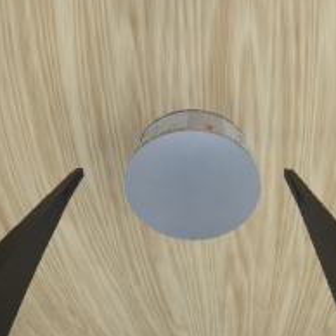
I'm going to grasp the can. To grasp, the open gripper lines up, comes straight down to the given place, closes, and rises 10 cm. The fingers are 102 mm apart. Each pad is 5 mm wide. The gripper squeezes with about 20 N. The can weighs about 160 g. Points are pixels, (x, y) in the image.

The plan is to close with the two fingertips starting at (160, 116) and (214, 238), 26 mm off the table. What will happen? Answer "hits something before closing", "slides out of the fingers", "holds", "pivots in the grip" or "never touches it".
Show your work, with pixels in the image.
Way in: clear.
The fingers overlap it by 9 mm from their tips.
Width at the pads: 84 mm
Once gripped, the pads press on it head-on.
Weight: about 160 g
Center of mass: (192, 177), 2 mm horizontally from the middle of where it's gripped
The pads can hold that.
Answer: holds
